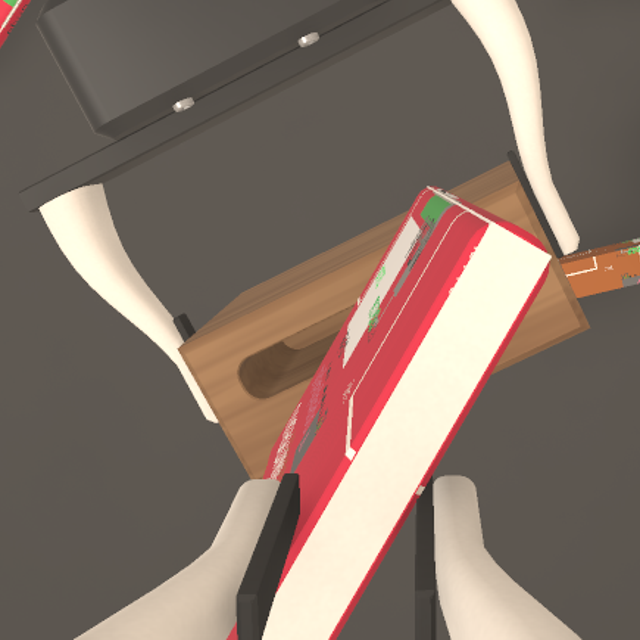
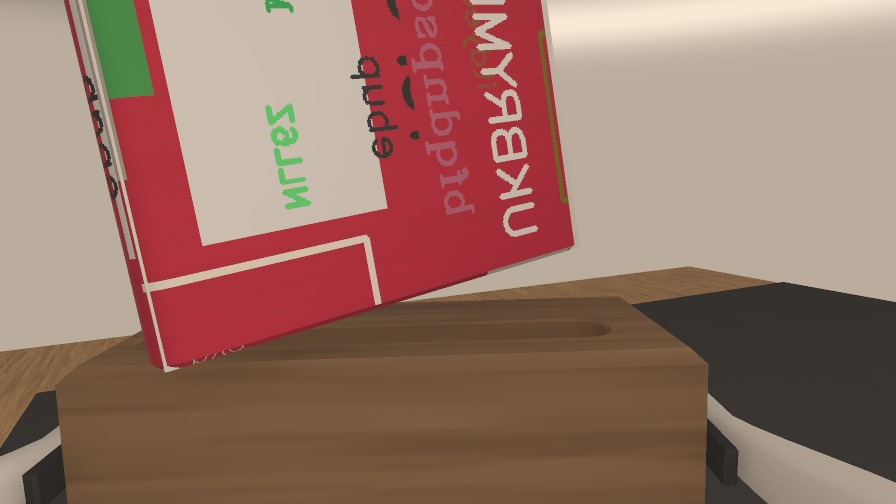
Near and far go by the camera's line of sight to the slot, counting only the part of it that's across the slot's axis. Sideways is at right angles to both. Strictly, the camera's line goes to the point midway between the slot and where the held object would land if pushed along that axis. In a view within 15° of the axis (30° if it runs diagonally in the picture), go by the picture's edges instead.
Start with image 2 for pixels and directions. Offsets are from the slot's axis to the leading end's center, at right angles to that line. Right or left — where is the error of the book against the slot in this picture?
Right
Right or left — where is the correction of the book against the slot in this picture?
Left
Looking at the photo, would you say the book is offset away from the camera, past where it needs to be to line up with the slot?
No
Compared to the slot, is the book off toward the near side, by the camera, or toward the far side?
Toward the near side, 1 mm.
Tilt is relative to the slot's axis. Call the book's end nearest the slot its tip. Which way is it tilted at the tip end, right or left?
right
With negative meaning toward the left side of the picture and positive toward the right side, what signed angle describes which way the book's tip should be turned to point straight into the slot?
-8°
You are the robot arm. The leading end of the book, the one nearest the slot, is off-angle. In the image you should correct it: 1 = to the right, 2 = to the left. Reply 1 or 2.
2
